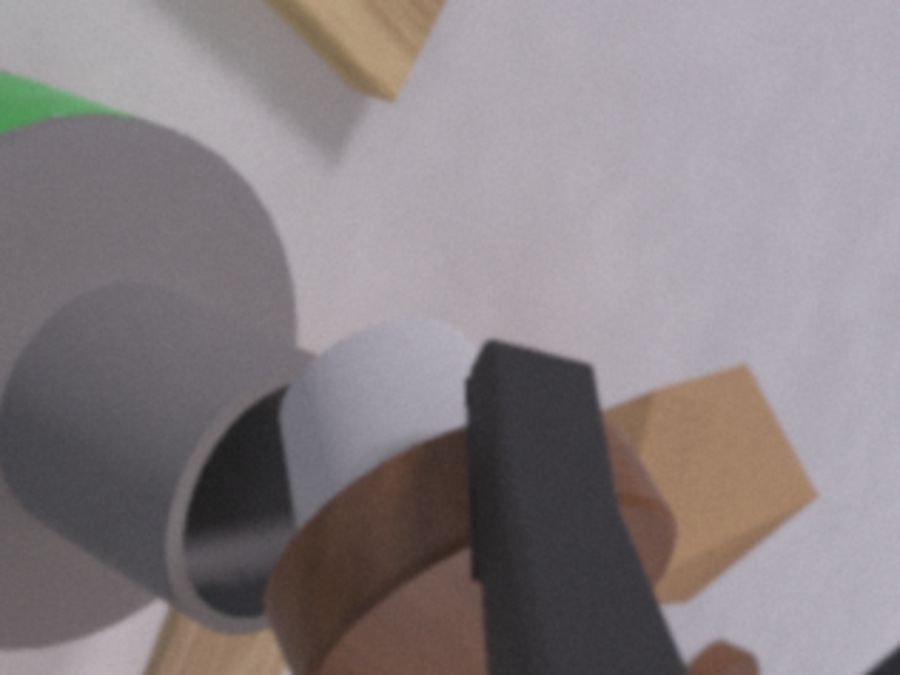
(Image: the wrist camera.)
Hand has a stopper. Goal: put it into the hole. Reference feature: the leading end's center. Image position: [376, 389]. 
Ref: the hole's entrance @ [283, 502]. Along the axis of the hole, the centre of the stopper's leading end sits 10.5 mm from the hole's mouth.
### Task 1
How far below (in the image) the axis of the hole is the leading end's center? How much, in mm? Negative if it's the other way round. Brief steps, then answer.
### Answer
Leading end at [376, 389], hole at [283, 502]
Gap along the axis ≈ 10.5 mm
Pushed straight in, it lands at [315, 361]
Its miss has a component of 139.9 px up in the image
Scale that way ≈ 7.9 px/mm
Offset = 139.9 / 7.9 = 17.7 mm
Answer: -17.7
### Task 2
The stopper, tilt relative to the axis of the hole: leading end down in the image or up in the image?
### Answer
Up
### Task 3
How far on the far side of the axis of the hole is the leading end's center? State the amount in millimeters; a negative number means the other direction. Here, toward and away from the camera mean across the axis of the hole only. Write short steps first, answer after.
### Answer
Leading end at [376, 389], hole at [283, 502]
Gap along the axis ≈ 10.5 mm
Pushed straight in, it lands at [315, 361]
Its miss has a component of 34.1 px toward the camera
Scale that way ≈ 5.16 px/mm
Offset = 34.1 / 5.16 = 6.6 mm
Answer: -6.6
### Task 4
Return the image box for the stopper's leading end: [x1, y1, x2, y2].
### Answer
[280, 318, 468, 453]
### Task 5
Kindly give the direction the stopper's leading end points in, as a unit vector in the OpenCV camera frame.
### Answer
[-0.42, -0.80, 0.42]
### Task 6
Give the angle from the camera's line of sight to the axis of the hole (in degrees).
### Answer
51°
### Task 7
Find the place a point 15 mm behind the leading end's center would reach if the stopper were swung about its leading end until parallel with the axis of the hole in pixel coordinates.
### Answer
[470, 432]
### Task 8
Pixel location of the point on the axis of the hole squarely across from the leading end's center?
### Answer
[341, 533]
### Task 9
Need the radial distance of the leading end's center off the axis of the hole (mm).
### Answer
18.9 mm
